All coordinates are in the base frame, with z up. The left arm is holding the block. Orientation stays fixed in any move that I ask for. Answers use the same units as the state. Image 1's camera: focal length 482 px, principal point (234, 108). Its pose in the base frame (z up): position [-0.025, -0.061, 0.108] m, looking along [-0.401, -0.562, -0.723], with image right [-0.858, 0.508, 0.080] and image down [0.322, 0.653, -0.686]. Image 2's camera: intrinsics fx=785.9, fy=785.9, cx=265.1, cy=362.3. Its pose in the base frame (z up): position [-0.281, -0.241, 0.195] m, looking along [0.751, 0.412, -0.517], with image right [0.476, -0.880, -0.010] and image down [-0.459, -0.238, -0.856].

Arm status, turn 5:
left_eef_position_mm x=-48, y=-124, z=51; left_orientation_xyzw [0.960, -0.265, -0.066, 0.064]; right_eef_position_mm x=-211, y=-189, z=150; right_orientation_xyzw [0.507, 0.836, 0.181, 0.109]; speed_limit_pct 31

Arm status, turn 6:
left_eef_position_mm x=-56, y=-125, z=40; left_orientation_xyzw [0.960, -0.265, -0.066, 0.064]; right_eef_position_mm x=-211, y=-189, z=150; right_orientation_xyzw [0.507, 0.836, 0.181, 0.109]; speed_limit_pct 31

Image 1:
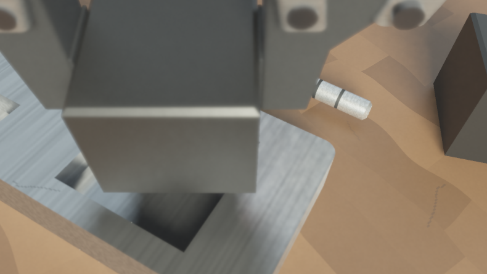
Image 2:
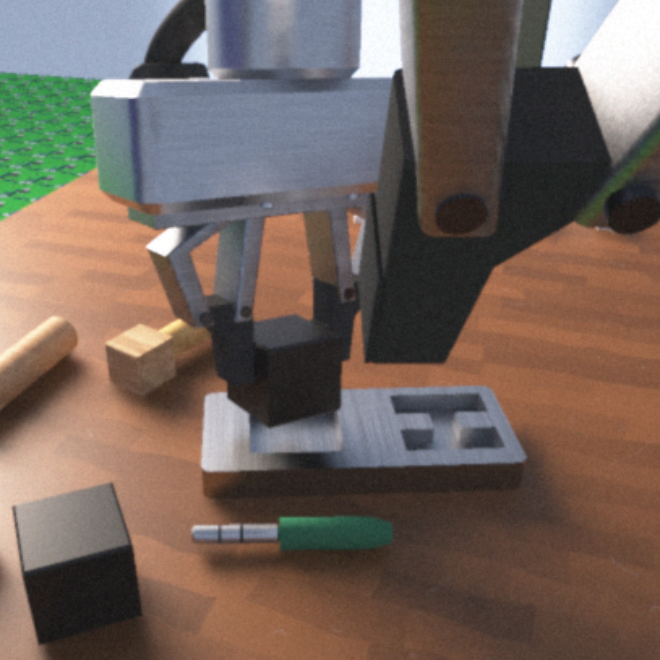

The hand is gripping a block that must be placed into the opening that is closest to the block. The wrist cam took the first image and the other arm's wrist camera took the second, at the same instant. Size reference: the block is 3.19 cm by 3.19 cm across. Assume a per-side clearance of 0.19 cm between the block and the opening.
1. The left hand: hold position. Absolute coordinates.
x=-56, y=-125, z=40

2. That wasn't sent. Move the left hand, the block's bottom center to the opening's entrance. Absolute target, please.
x=-51, y=-128, z=29
